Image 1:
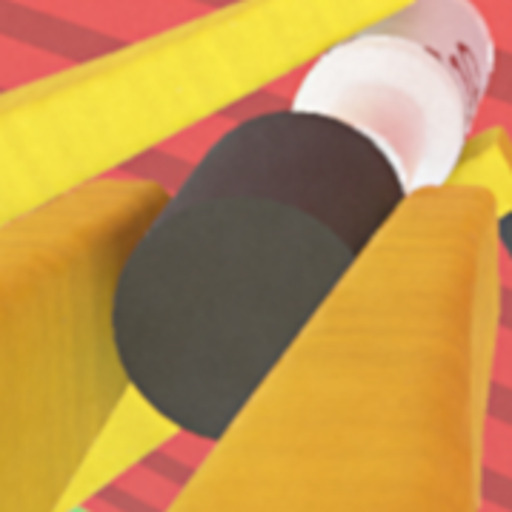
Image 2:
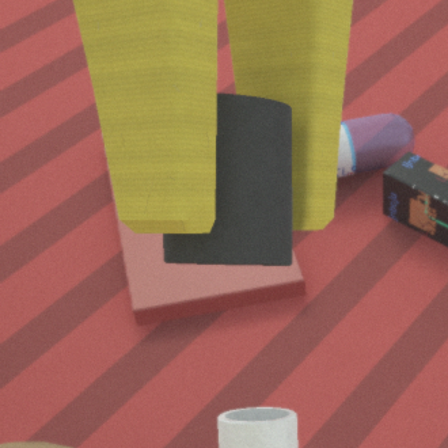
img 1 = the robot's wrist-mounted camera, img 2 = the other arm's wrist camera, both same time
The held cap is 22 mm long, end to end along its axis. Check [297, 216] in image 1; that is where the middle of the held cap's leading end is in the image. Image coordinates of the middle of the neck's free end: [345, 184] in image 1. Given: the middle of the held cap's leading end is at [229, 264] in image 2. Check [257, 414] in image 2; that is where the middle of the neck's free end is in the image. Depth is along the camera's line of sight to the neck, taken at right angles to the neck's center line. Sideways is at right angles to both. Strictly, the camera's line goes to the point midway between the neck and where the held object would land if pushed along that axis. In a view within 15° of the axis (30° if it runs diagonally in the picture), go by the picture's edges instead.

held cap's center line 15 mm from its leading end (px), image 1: [262, 285]
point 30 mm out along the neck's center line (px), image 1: [274, 309]
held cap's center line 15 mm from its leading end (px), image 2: [227, 155]
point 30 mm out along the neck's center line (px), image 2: [249, 200]
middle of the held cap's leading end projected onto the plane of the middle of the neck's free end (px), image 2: [235, 411]
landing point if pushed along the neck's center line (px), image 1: [345, 139]
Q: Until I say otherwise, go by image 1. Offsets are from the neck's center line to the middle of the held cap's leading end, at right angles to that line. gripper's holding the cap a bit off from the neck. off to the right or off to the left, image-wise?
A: to the left
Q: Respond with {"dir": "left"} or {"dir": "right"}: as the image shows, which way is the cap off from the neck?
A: {"dir": "left"}
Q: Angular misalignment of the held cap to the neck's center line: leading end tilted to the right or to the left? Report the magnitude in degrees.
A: left, 2°
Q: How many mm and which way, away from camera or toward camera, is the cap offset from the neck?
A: 3.7 mm toward the camera.
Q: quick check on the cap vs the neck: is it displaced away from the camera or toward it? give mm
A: toward the camera, 3.7 mm
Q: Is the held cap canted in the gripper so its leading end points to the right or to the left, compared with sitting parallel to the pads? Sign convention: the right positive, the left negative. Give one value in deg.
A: -3
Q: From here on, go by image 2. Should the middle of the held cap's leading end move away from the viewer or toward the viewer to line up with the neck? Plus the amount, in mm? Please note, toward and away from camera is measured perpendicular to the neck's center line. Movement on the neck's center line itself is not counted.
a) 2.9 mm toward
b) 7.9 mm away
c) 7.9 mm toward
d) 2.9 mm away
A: a
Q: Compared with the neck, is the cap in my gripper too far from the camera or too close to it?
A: It's too far from the camera.
